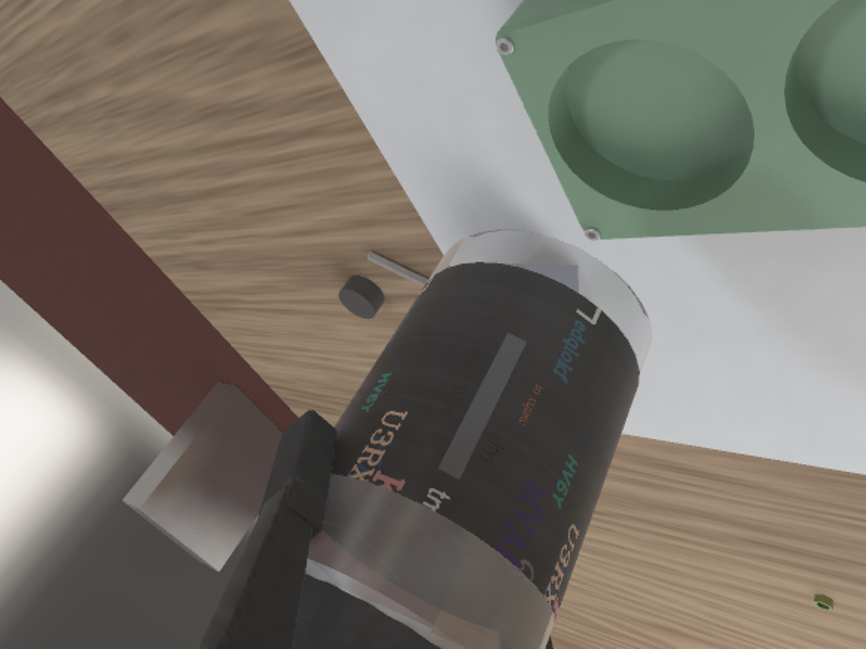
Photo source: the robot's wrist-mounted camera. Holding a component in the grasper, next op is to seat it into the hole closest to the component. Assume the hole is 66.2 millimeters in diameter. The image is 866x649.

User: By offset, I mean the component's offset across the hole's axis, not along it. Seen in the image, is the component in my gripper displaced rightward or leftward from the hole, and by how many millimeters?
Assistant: Leftward, 2.0 mm

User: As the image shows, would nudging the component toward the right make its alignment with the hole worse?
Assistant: No

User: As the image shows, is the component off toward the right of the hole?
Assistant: No

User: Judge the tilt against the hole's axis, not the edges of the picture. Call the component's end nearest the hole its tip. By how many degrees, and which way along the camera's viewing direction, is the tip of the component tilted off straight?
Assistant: 2.9° away from the camera

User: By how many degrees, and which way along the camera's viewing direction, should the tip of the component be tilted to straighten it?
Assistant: 2.9° toward the camera

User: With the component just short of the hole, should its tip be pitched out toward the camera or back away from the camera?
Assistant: Out toward the camera

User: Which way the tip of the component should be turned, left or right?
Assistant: It should be turned to the right.

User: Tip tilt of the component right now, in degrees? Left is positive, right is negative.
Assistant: +1.8°

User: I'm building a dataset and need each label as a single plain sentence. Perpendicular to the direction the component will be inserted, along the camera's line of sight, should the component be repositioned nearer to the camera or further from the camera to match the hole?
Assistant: It should be repositioned nearer to the camera.

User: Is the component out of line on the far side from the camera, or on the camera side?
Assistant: On the far side from the camera, 3.6 mm.
